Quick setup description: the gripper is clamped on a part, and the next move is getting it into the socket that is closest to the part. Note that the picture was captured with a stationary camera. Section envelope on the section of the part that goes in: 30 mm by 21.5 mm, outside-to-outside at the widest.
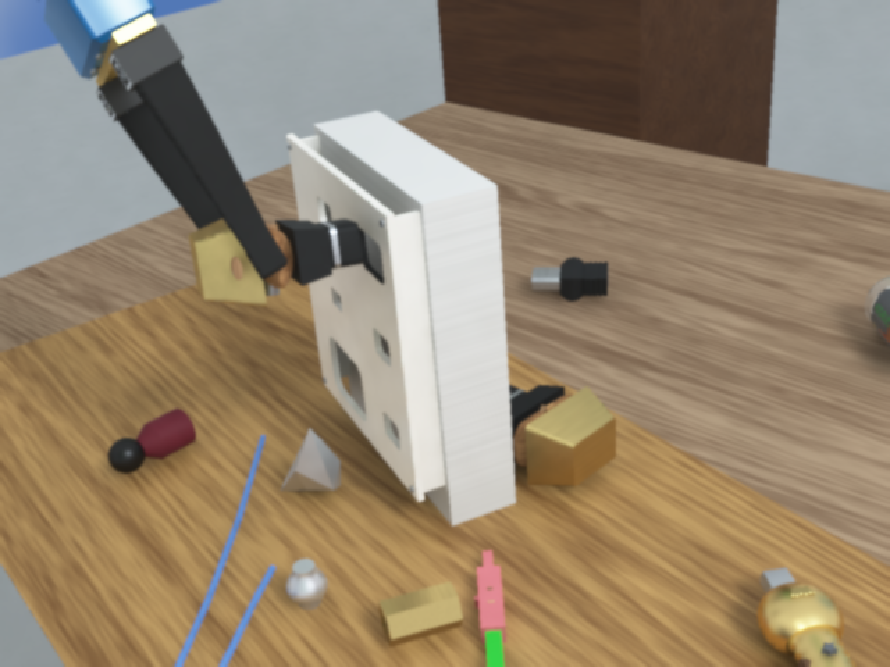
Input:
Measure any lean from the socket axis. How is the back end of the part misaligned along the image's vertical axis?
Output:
Tilted up
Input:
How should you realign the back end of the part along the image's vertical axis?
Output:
Tilt it down
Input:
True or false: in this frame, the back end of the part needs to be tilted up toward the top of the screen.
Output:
False
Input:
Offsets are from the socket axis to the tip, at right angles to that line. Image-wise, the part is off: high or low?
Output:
High
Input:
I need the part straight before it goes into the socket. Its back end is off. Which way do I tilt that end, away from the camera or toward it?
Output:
Toward the camera.
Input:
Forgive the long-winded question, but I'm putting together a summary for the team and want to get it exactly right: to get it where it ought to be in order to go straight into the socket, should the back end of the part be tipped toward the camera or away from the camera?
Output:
Toward
